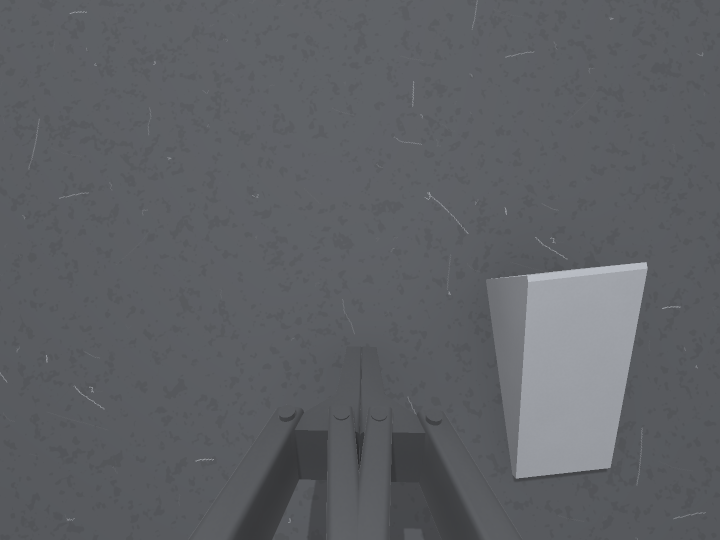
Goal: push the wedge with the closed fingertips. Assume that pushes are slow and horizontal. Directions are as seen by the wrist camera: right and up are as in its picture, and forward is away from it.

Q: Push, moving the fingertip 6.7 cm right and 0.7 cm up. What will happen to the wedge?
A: It slides along with almost no turn.
